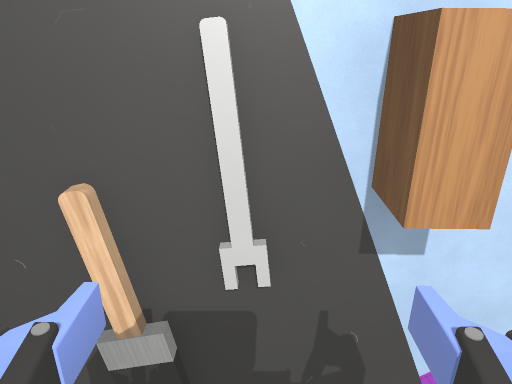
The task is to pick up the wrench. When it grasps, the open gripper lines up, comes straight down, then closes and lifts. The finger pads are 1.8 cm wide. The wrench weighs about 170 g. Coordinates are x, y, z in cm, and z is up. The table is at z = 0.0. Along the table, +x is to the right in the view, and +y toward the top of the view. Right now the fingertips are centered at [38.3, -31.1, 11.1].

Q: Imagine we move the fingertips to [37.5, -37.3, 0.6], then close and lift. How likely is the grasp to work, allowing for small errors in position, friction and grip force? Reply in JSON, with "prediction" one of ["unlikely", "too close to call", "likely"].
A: {"prediction": "too close to call"}

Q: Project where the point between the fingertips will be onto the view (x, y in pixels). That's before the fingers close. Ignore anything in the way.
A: [245, 277]

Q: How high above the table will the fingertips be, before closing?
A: 0.6 cm

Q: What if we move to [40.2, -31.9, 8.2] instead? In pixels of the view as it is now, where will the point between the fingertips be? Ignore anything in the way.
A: [301, 275]
